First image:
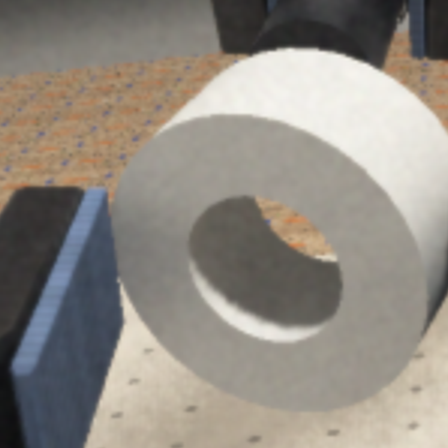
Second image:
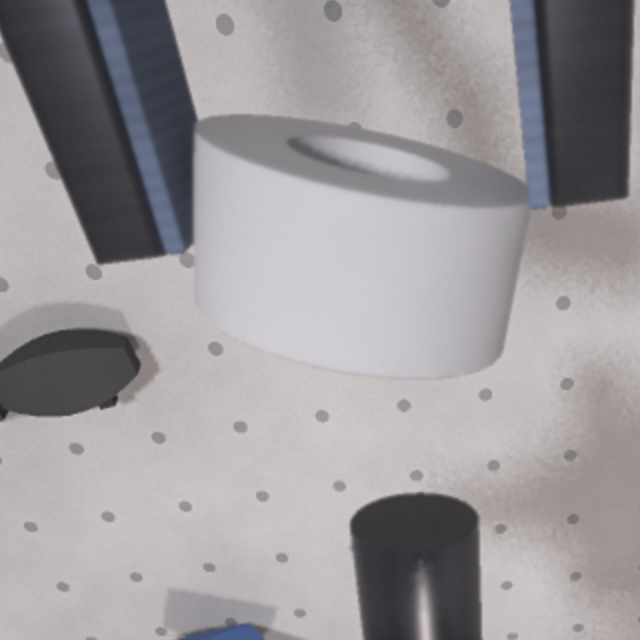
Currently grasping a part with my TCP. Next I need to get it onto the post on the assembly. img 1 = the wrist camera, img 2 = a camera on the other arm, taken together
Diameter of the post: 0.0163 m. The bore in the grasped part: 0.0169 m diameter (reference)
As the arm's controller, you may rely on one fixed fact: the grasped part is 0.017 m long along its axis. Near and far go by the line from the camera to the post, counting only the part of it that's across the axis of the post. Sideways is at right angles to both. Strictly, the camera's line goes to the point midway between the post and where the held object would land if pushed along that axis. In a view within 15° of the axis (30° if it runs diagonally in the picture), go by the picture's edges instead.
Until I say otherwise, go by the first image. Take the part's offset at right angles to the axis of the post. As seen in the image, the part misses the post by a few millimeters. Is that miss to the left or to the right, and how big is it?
To the right, 6.3 mm
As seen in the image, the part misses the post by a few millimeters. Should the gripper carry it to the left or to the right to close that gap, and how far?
To the left, 6.3 mm
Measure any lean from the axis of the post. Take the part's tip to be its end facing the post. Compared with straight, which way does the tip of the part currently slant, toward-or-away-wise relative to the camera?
Toward the camera
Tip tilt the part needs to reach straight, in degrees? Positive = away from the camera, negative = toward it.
+5°
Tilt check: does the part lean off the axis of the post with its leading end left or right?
right
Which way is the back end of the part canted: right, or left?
It's canted left.
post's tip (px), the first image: (308, 81)
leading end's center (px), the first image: (323, 194)
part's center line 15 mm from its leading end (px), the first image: (269, 262)
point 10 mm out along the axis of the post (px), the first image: (294, 116)
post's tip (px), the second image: (414, 521)
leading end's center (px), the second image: (353, 320)
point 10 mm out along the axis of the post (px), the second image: (409, 445)
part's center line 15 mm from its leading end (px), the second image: (368, 174)
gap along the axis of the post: 23.7 mm
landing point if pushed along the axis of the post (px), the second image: (372, 510)
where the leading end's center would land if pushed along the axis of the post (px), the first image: (355, 104)
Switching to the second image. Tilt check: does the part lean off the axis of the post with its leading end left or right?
left
